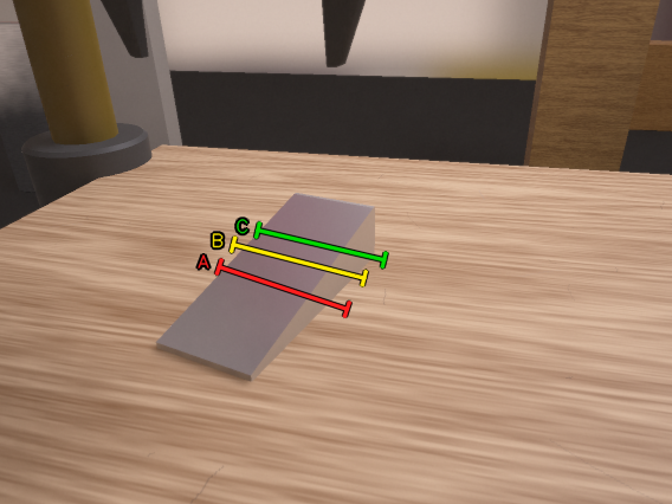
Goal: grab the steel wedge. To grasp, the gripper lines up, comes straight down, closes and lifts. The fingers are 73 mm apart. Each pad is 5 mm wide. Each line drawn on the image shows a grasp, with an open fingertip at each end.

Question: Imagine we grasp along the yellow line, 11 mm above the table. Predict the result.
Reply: It's held firmly, and lifts cleanly.
